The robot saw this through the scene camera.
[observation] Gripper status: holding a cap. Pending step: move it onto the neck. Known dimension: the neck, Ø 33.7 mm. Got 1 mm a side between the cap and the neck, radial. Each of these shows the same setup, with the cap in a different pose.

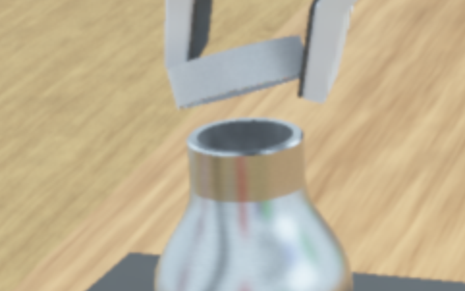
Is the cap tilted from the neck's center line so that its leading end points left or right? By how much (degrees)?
11.9° right
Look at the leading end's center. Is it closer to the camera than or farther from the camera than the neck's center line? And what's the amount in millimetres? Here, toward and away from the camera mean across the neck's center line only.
4 mm farther
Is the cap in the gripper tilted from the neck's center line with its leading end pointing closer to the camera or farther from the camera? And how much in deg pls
19.9° closer
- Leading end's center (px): (244, 91)
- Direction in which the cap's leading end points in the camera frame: [0.26, 0.96, 0.03]

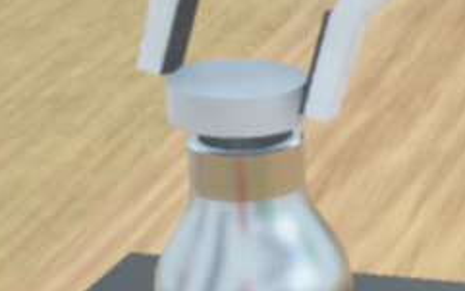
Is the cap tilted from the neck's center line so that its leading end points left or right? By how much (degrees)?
2.6° left
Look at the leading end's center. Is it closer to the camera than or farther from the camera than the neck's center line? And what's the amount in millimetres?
6 mm closer
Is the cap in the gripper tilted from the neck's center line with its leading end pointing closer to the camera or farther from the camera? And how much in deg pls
0.1° closer
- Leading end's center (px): (238, 116)
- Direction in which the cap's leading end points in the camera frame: [-0.04, 0.94, 0.33]

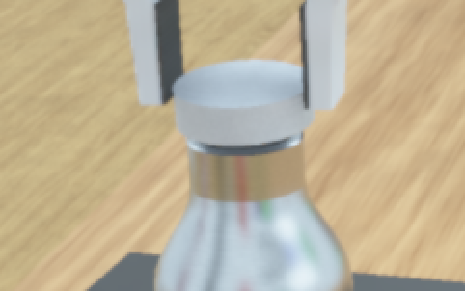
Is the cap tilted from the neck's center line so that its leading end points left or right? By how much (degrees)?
1.2° right
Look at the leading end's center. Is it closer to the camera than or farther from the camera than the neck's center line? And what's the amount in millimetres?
3 mm closer
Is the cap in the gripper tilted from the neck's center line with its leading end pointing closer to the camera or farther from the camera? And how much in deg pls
2.7° farther
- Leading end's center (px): (246, 120)
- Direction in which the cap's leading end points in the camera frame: [0.02, 0.92, 0.38]

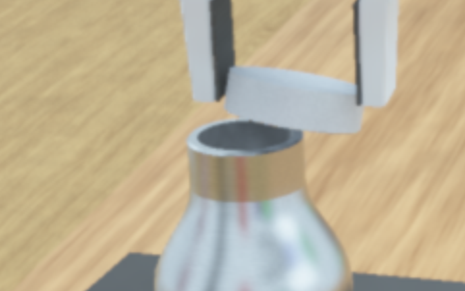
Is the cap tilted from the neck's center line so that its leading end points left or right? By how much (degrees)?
12.0° left
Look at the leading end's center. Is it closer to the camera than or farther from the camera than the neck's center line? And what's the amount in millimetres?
4 mm closer
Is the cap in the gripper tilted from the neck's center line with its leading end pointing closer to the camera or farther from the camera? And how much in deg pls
9.6° closer
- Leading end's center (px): (292, 119)
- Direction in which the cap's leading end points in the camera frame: [-0.18, 0.97, 0.14]

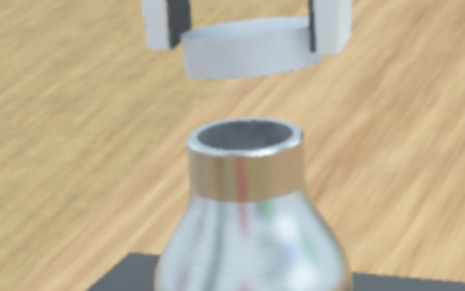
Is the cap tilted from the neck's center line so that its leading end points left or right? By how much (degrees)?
3.7° right
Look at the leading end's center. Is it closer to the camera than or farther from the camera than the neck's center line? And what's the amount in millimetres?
5 mm farther
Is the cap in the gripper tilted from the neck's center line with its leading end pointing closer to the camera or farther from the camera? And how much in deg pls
8.4° closer
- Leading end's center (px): (254, 67)
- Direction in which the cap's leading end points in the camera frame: [0.09, 0.97, 0.20]

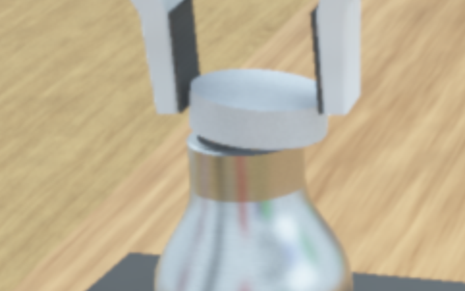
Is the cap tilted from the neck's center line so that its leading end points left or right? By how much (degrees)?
6.8° left
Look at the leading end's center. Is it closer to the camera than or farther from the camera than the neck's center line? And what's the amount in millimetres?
3 mm closer
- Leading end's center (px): (258, 127)
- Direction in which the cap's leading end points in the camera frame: [-0.11, 0.94, 0.32]

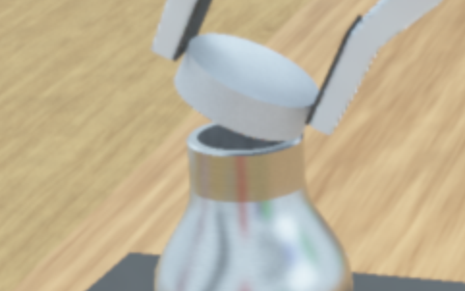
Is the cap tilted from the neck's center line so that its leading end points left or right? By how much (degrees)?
24.3° left
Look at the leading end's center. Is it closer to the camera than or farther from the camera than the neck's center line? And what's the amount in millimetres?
3 mm closer
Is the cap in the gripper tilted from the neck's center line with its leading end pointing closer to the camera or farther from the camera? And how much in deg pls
7.7° farther
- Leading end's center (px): (239, 104)
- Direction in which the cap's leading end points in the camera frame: [-0.42, 0.83, 0.35]

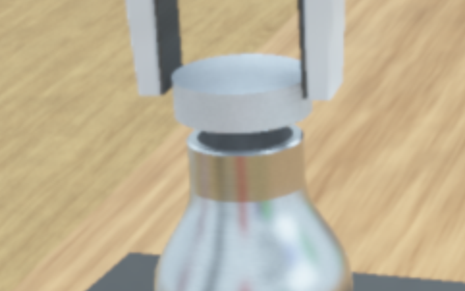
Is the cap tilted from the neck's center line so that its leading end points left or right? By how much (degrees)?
0.0°
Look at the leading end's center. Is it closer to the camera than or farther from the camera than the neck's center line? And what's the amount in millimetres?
0 mm
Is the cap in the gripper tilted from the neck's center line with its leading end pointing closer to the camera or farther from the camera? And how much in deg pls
0.0°
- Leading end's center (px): (243, 111)
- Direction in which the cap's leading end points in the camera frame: [0.00, 0.94, 0.34]
